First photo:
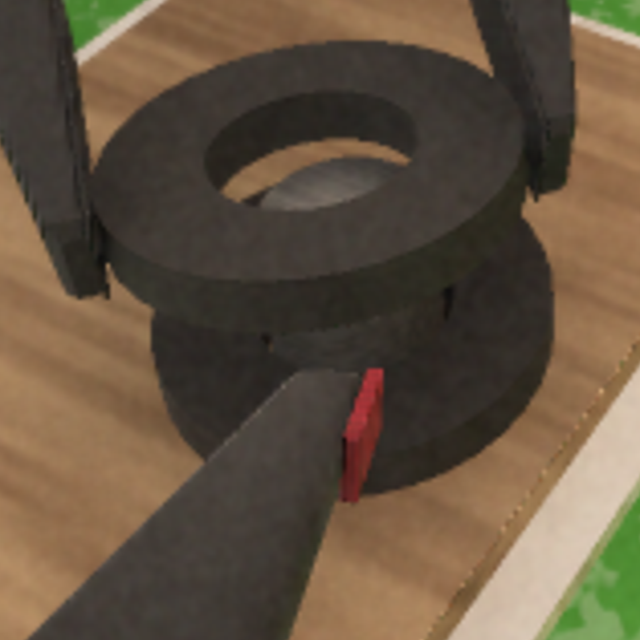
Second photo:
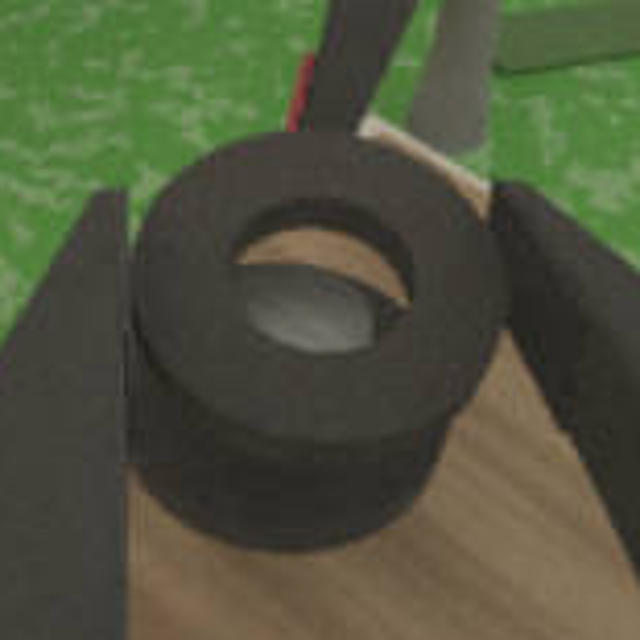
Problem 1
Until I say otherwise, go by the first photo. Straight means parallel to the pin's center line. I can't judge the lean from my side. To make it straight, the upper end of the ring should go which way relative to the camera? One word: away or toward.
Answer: toward
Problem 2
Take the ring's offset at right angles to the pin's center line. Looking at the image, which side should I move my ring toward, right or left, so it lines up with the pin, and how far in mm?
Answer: Right, 2 mm
